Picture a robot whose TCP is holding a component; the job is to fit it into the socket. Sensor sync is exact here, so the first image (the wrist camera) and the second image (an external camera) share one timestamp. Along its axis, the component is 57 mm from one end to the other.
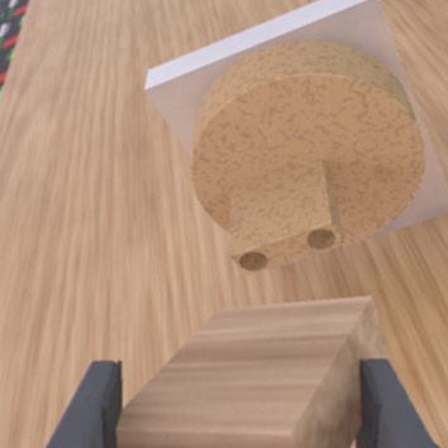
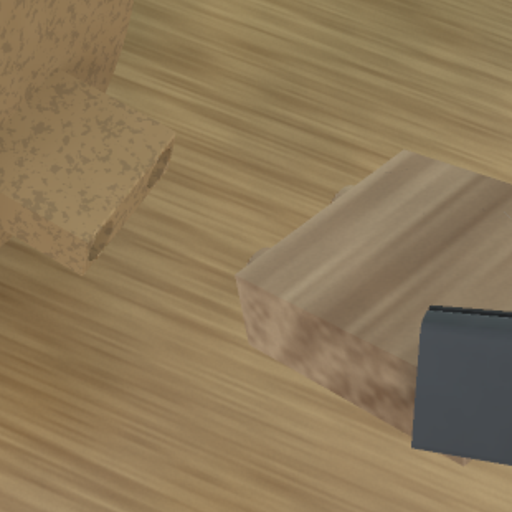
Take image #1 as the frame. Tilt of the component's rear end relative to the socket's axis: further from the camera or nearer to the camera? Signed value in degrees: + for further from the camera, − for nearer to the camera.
-22
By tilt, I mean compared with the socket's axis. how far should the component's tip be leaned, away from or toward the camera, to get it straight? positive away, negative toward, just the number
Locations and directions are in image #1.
-22°
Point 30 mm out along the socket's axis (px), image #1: x=292, y=327
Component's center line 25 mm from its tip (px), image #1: x=271, y=373
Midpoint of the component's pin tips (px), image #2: x=300, y=236
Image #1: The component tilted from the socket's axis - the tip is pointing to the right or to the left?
Right
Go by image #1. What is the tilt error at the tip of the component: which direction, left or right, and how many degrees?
Right, 25°
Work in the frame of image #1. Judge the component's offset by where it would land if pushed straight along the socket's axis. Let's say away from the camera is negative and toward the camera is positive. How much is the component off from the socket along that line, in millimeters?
+9.7 mm
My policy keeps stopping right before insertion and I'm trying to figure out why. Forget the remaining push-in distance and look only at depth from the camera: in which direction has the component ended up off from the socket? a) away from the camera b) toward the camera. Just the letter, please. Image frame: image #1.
b
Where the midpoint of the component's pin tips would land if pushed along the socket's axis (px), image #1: x=301, y=228
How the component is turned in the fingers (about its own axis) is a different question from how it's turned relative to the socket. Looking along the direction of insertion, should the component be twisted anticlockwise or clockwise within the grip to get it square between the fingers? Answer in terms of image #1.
clockwise
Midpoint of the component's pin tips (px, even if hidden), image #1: x=310, y=319
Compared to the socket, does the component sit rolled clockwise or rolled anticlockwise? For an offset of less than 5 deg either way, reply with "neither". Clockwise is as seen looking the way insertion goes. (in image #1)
neither
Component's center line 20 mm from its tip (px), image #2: x=378, y=270
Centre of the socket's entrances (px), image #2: x=130, y=204
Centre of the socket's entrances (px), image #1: x=286, y=250
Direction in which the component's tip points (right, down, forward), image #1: [0.41, -0.28, 0.87]
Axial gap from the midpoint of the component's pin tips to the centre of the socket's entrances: 34.8 mm
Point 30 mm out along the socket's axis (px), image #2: x=252, y=272
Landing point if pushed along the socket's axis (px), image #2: x=155, y=156
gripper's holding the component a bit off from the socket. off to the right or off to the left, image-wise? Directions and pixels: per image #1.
to the right
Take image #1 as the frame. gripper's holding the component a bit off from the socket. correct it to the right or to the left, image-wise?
to the left
